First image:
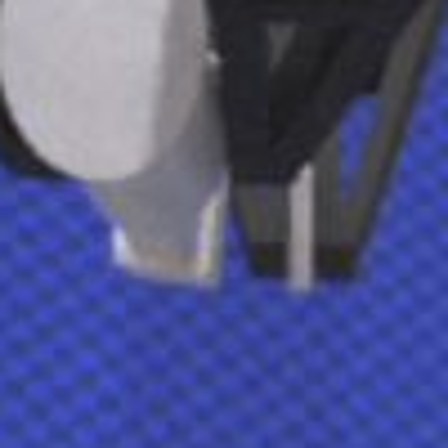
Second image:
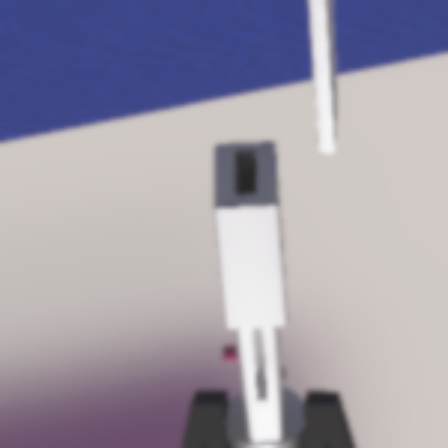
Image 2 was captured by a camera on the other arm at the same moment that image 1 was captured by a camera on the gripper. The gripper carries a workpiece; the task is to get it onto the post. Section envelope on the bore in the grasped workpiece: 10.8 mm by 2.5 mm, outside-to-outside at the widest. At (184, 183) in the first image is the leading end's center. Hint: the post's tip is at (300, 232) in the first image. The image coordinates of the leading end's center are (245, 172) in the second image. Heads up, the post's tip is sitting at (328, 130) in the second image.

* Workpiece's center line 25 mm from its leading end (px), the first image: (163, 148)
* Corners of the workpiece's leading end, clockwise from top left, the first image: (149, 76), (239, 89), (218, 288), (130, 276)
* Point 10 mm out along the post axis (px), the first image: (299, 238)
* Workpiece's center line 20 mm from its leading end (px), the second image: (257, 315)
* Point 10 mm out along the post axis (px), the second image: (333, 200)
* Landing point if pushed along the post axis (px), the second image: (243, 148)
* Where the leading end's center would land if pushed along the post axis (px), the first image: (186, 182)

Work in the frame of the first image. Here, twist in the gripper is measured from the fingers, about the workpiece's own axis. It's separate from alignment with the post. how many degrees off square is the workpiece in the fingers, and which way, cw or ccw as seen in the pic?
6.1° cw

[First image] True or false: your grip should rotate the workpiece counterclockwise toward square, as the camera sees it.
True

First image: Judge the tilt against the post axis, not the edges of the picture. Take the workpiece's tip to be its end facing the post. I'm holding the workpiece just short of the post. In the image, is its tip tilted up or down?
Down

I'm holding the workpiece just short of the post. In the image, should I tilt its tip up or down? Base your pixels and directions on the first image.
Up

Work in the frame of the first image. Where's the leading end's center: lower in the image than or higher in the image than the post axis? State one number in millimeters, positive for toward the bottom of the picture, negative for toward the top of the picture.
-4.0

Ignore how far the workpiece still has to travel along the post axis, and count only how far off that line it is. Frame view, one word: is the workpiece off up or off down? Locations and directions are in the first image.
up

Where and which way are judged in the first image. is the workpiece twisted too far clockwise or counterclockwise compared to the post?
clockwise

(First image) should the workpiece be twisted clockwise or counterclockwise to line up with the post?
counterclockwise

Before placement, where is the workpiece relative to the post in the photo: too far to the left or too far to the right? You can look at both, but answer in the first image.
It's too far to the left.

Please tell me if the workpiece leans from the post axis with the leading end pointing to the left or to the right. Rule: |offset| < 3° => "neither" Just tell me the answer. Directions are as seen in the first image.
neither
